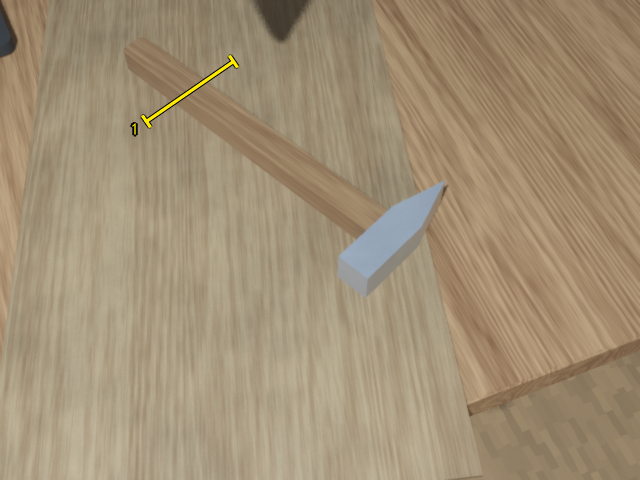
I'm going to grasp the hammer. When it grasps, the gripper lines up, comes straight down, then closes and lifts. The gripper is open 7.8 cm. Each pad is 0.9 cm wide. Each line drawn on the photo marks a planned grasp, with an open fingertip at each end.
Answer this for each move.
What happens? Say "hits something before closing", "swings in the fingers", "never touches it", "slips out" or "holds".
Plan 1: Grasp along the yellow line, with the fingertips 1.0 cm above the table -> swings in the fingers
